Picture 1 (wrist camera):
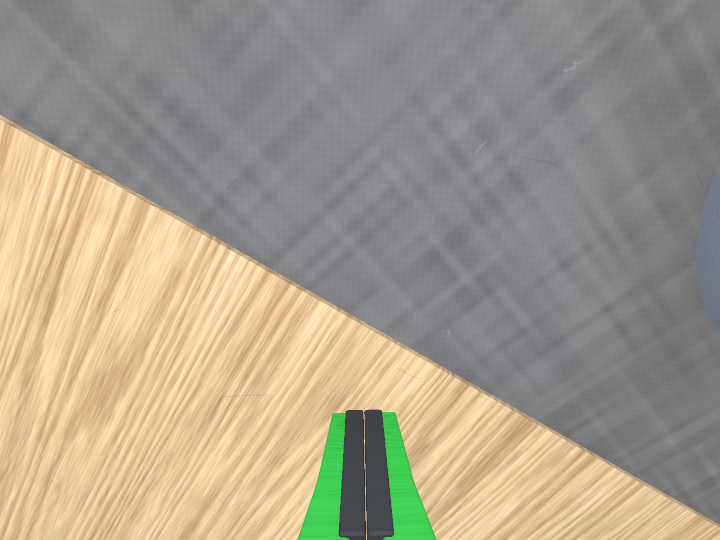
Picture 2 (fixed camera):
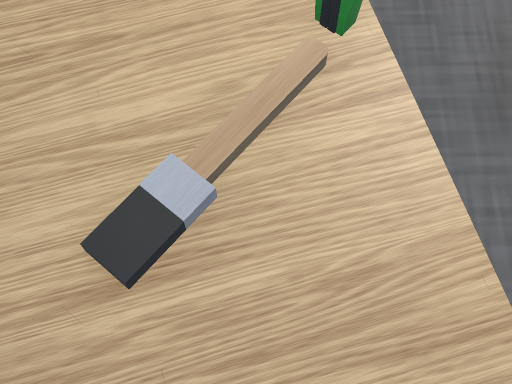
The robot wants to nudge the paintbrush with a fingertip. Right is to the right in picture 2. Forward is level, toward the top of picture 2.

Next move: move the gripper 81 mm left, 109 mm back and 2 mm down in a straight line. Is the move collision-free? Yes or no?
No
